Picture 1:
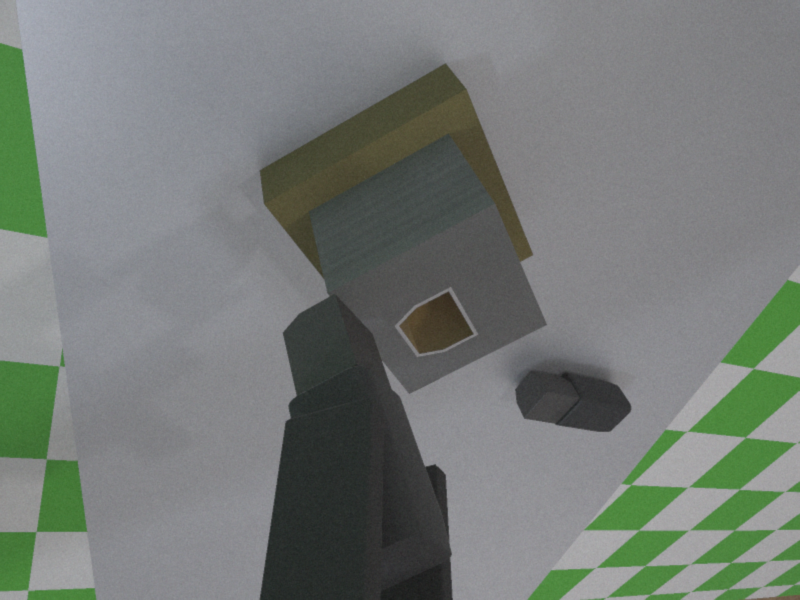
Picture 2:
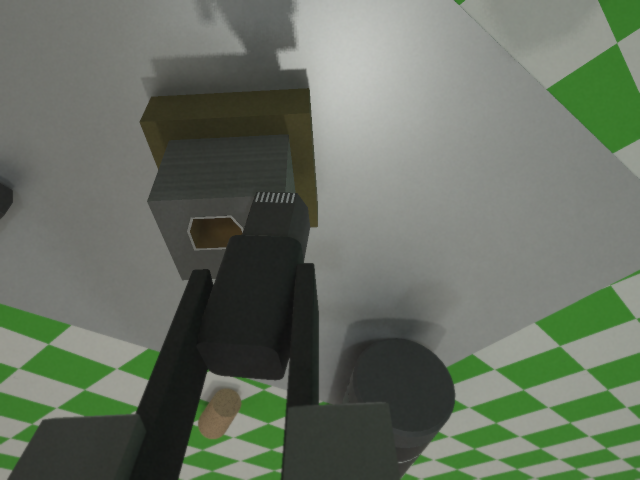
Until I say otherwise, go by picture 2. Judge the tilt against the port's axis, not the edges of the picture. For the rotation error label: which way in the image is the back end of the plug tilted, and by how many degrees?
Left, 7.2°

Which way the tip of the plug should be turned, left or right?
It should be turned to the left.

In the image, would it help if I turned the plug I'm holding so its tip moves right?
No

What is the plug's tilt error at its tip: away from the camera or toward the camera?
The tip is off by 2.3° toward the camera.

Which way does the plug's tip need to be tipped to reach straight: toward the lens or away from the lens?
Away from the lens, by 2.3°.

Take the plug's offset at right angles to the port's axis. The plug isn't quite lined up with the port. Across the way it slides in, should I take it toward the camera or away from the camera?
away

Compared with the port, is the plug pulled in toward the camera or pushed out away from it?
Pulled in

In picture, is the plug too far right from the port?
Yes
